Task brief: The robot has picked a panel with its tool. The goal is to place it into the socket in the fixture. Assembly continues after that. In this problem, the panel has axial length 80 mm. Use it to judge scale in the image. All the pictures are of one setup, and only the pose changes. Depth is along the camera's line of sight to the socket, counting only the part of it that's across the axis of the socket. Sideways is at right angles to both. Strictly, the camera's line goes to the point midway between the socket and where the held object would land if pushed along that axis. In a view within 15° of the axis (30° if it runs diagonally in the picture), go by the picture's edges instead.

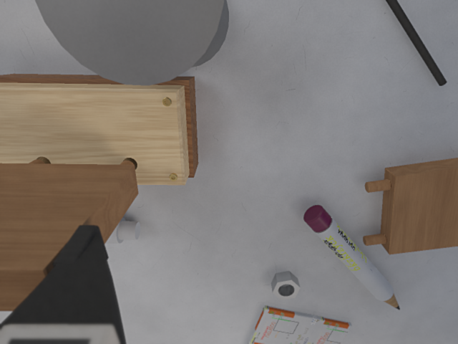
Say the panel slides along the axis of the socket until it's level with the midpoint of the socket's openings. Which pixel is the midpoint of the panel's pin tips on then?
[86, 163]
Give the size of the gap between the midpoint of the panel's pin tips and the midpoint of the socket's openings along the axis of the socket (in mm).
3 mm

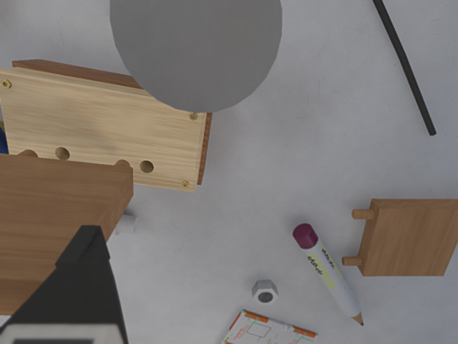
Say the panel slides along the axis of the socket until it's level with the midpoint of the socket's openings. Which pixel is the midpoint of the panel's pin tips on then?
[87, 153]
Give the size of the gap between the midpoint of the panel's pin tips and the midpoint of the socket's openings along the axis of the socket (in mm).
10 mm

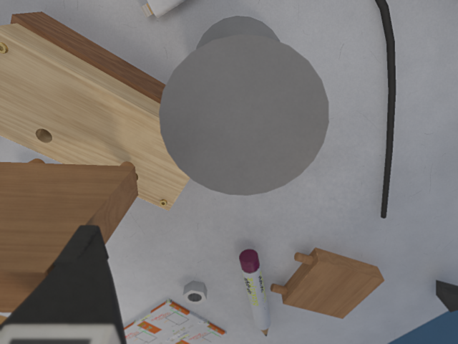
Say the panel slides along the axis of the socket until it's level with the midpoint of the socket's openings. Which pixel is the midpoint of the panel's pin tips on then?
[87, 162]
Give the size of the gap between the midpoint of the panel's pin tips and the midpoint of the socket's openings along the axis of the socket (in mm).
3 mm

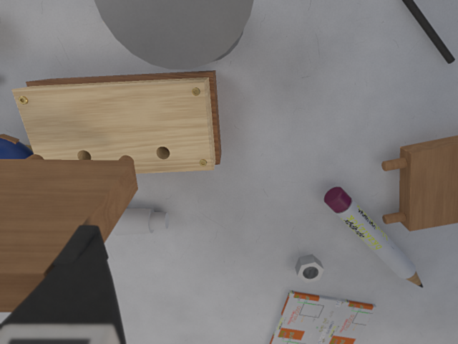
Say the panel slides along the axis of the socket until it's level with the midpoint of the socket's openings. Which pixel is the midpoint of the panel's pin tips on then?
[97, 150]
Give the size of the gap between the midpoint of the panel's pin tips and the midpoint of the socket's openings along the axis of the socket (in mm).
16 mm

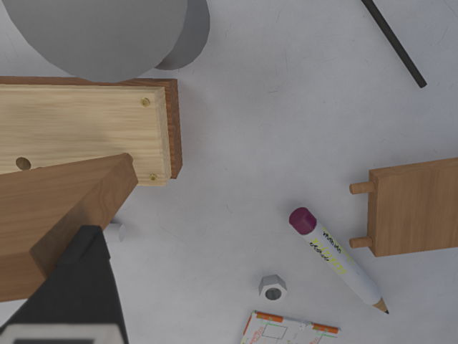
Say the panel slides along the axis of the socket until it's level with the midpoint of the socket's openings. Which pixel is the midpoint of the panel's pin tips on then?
[87, 163]
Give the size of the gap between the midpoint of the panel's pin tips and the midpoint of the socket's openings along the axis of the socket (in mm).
3 mm
